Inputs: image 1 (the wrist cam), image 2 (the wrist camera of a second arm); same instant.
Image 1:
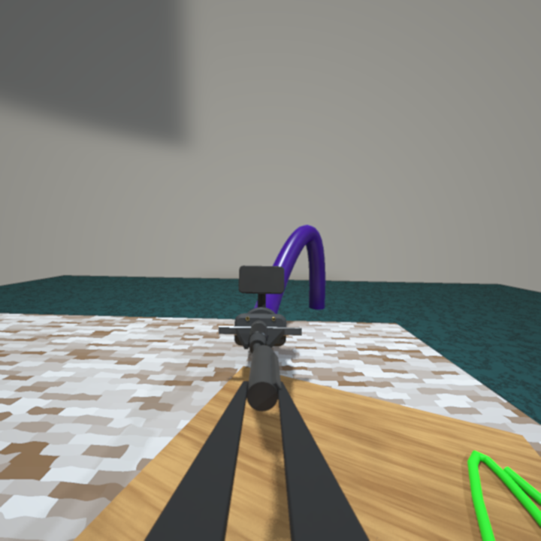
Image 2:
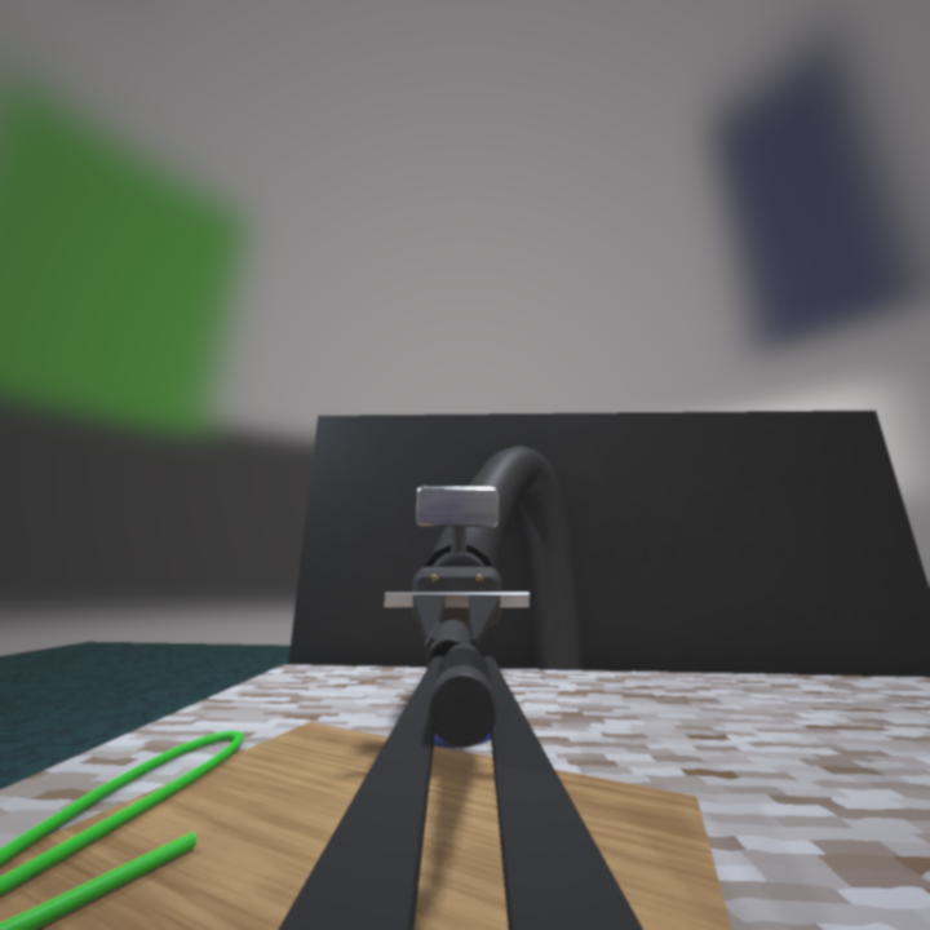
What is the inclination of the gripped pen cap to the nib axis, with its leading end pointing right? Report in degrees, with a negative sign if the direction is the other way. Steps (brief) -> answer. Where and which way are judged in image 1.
Leading end at [263, 356]
30 mm back along its center line: [262, 378]
If it were straight, that would be at [262, 378]
The difference has a component of 0.0 px right
At about 1.57 px/mm, that's 0.0 / 1.57 = 0.0 mm
Its rear end leans asin(0.0 / 30) = 0° that way
Answer: 0

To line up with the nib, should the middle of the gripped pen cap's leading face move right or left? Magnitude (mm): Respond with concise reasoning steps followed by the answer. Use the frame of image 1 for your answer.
Leading end at [263, 356], nib at [256, 352]
Gap along the axis ≈ 0.9 mm
Pushed straight on, it lands at [263, 355]
Its miss has a component of 7.1 px right
Scale that way ≈ 1.3 px/mm
Offset = 7.1 / 1.3 = 5.5 mm
Answer: 5.5 mm left

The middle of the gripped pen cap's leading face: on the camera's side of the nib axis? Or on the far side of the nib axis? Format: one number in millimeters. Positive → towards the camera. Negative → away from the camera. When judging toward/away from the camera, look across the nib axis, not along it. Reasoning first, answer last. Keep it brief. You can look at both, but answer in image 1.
Image 1: leading end at [263, 356], nib at [256, 352]
Image 2: leading end at [449, 663], nib at [463, 657]
Let g be the gap along the axis, d the offset away from image 1's camera, and s the offset to the right in image 1
s ≈ 5.5 mm
In image 1 it looks 2.1 mm out along the axis: 0.43 g + 0.9 d - 0.03 s = 2.1
In image 2 it looks -2.2 mm out along the axis: 0.22 g - 0.97 d - 0.06 s = -2.2
Solving: g = 0.8 mm, d = 2.1 mm
Answer: -2.1

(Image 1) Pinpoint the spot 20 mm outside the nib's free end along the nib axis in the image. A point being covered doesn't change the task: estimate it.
[255, 365]

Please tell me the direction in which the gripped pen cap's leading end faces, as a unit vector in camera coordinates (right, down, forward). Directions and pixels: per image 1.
[-0.02, -0.09, 1.00]

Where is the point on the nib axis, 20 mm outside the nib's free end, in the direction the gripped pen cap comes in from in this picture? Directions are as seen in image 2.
[463, 646]

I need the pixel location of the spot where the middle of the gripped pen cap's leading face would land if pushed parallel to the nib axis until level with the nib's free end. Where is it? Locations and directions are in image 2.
[449, 664]

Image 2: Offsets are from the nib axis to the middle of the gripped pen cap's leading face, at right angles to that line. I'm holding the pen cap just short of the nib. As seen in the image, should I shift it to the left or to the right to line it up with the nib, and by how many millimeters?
To the right, 5.4 mm
